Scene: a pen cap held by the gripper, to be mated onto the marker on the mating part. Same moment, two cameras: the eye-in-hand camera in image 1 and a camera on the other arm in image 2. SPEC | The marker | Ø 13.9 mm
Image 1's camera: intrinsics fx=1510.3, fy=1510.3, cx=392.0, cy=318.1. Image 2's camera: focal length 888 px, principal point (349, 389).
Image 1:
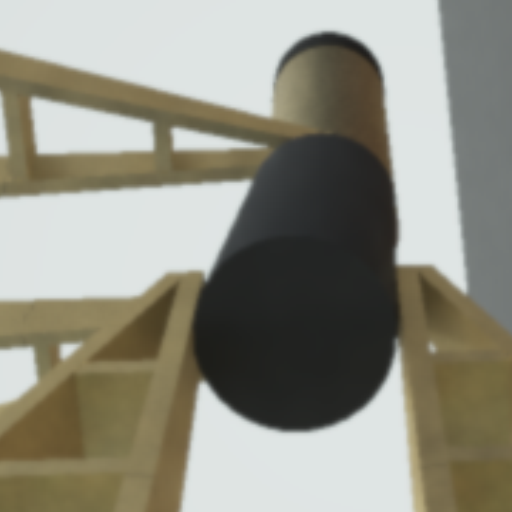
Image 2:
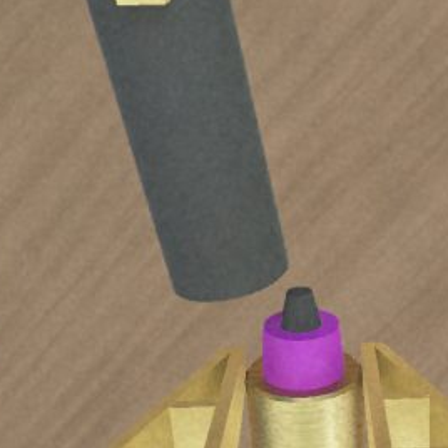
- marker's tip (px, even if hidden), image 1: (328, 272)
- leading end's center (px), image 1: (322, 205)
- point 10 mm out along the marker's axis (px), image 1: (328, 303)
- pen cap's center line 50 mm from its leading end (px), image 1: (298, 317)
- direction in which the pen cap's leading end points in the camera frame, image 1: [0.00, -0.28, 0.96]
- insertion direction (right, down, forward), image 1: [-0.04, -0.42, 0.91]
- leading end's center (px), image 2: (231, 275)
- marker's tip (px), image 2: (299, 291)
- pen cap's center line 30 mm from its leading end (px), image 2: (180, 82)
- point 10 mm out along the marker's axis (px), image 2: (295, 231)
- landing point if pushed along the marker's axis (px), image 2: (233, 295)
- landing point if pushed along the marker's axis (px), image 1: (323, 196)
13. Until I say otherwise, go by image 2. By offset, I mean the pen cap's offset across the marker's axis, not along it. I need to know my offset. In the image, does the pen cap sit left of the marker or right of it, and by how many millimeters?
Left of it, 10.5 mm
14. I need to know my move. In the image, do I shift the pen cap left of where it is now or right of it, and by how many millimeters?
Right of it, 10.5 mm
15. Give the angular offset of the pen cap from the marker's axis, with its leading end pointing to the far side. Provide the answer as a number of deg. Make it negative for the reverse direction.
+1.5
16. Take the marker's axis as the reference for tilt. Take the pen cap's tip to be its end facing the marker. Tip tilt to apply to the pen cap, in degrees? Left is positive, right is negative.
+8.4°
